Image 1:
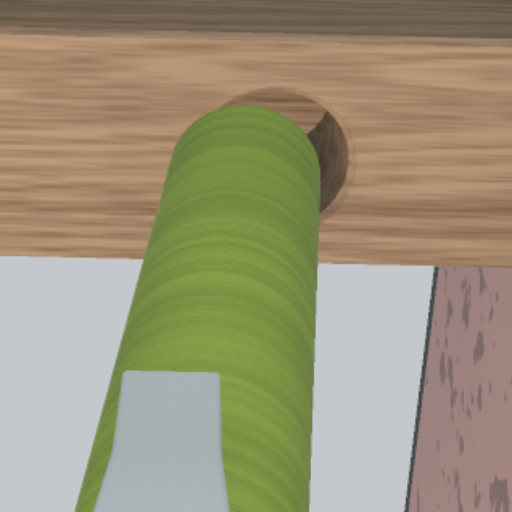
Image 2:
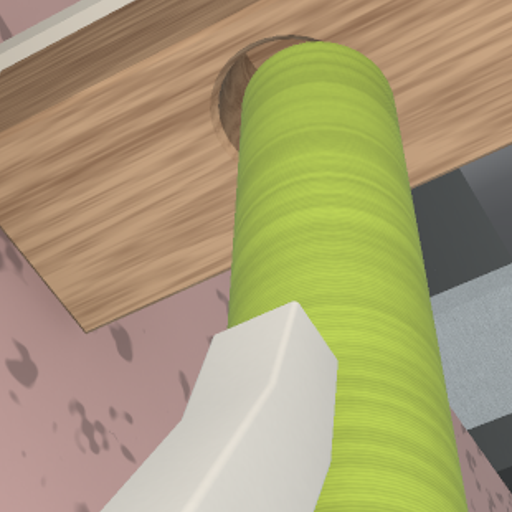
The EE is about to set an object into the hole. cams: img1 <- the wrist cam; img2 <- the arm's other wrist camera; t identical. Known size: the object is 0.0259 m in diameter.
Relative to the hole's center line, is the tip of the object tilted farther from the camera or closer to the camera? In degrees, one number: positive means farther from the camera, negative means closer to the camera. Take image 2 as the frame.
+3
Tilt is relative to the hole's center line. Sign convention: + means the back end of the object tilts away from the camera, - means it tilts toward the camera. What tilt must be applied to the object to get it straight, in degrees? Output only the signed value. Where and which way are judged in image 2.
+3
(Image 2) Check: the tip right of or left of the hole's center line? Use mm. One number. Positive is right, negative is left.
+4.2
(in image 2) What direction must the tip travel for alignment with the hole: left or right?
left
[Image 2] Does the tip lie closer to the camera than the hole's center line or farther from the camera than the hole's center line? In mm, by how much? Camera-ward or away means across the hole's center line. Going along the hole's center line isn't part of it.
closer, 2.9 mm
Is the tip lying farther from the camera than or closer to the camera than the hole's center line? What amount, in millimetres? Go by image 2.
closer, 2.9 mm
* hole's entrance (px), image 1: (274, 165)
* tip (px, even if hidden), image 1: (245, 172)
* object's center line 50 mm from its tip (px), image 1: (222, 324)
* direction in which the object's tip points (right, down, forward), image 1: [0.09, -0.57, 0.82]
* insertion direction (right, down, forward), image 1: [0.01, -0.58, 0.82]
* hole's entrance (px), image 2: (293, 113)
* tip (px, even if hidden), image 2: (318, 110)
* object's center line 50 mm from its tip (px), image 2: (327, 261)
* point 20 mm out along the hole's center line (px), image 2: (284, 169)
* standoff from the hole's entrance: 3.2 mm
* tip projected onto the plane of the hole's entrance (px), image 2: (319, 101)
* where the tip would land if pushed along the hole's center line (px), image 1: (244, 164)
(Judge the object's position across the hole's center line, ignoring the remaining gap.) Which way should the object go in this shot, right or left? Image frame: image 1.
It should go right.
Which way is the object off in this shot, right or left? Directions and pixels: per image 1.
It's off to the left.
